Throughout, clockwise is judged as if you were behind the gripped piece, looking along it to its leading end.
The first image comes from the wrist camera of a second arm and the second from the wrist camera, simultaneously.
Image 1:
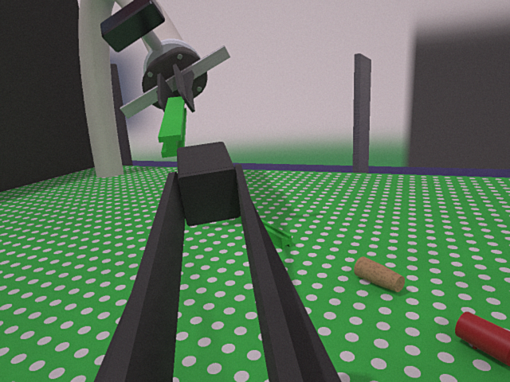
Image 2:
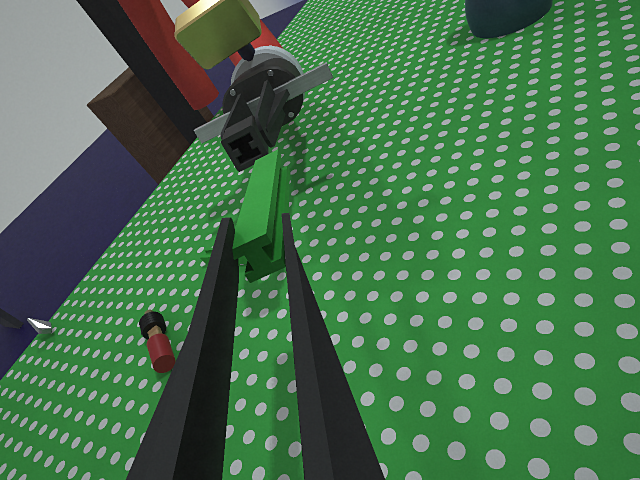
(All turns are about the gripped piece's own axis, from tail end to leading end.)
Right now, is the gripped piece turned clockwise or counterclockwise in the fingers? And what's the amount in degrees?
24° counterclockwise
